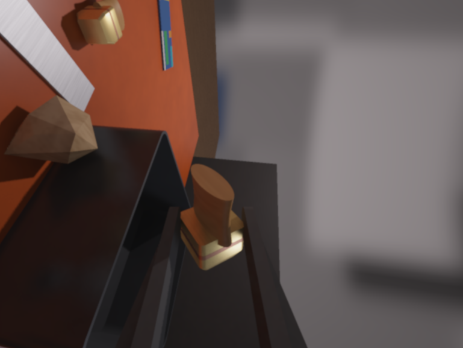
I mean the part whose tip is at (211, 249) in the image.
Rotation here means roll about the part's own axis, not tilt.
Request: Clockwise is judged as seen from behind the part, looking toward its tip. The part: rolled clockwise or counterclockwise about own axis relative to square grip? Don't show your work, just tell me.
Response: Counterclockwise
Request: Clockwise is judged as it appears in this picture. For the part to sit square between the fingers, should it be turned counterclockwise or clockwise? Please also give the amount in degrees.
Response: Clockwise, 30°
